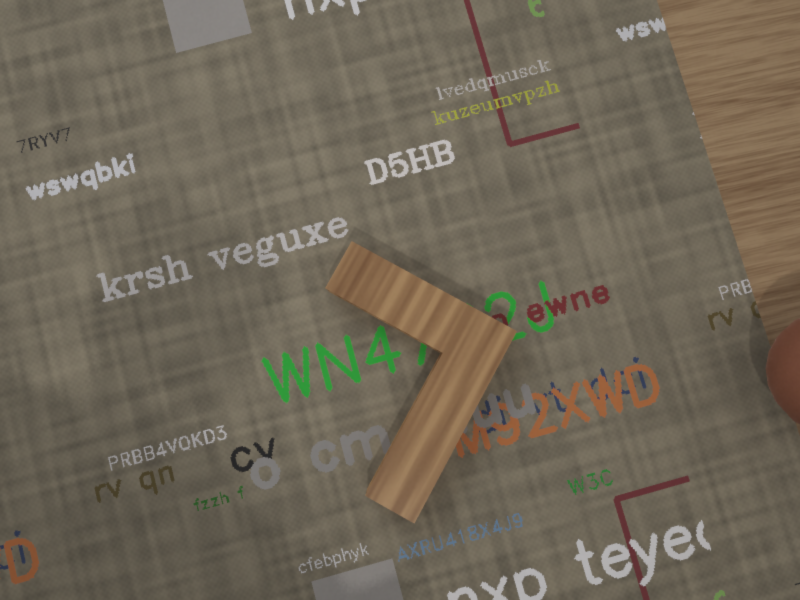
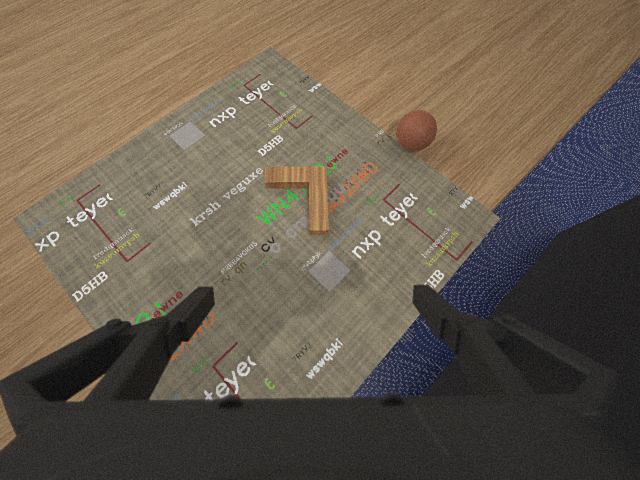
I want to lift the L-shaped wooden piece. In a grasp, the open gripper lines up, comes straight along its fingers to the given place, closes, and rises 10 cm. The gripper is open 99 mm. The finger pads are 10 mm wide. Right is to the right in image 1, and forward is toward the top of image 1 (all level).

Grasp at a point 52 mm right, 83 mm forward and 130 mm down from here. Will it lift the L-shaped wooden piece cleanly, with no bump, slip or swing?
Yes
